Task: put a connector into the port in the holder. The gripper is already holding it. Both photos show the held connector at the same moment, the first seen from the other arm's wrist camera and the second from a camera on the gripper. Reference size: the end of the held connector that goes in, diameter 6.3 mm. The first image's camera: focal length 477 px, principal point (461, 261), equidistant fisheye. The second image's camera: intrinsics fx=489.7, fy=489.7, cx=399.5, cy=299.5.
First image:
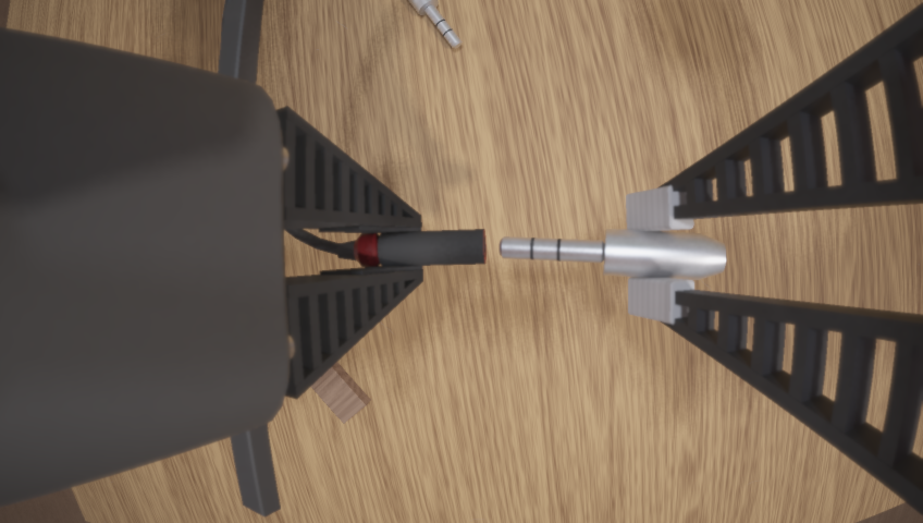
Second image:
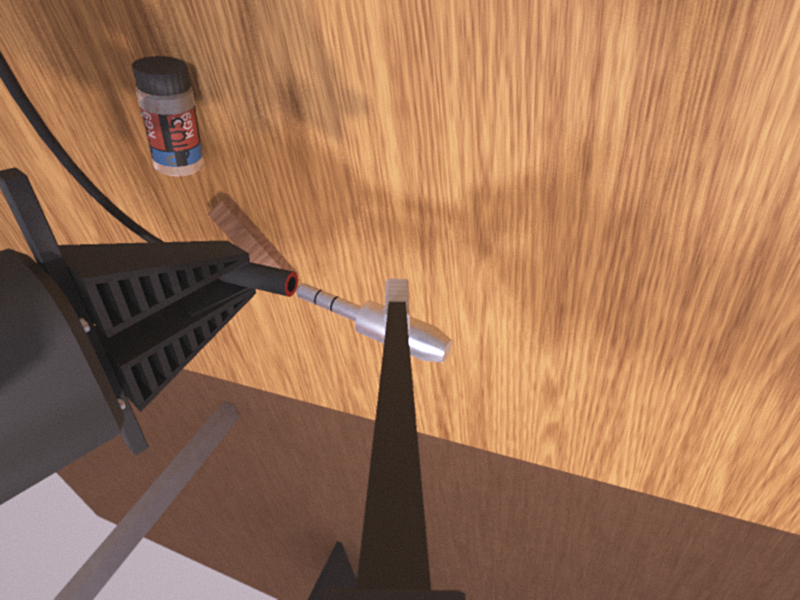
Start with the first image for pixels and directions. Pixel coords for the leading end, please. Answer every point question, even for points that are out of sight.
(500, 247)
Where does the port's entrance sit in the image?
(484, 246)
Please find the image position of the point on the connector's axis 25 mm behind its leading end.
(587, 251)
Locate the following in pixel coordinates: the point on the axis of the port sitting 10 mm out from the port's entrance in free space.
(519, 245)
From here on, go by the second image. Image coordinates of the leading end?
(300, 289)
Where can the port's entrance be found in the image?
(291, 284)
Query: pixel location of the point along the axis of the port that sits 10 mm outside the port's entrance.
(314, 289)
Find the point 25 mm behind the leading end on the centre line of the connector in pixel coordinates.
(353, 311)
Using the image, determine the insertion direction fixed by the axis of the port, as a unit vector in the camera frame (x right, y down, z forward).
[-0.94, -0.21, 0.27]
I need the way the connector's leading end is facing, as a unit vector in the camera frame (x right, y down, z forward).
[-0.88, -0.34, 0.34]
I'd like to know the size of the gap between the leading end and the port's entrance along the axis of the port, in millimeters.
4.6 mm
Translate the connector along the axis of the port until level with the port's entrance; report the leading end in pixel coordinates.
(289, 287)
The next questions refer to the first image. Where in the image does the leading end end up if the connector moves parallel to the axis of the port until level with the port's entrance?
(484, 247)
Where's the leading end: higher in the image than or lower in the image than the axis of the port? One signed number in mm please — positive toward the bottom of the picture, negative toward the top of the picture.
0.4
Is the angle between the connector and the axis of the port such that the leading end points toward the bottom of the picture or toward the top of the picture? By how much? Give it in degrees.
up, 3.8 degrees
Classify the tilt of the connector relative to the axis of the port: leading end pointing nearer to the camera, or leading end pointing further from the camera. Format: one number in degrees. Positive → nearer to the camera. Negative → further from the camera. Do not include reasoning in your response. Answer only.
-8.8
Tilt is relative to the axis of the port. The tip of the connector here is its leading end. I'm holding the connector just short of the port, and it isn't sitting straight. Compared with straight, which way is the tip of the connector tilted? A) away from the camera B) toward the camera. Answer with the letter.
A
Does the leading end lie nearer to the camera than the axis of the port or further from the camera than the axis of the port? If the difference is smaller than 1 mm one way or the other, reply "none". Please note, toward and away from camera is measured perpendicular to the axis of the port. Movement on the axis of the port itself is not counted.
nearer
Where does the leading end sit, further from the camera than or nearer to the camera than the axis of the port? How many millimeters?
nearer, 1.6 mm
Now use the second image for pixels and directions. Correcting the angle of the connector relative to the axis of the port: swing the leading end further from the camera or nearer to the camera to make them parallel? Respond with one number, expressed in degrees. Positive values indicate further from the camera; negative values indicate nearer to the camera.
-4.5
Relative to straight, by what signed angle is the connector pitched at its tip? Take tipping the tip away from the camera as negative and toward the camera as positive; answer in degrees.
-4.5°
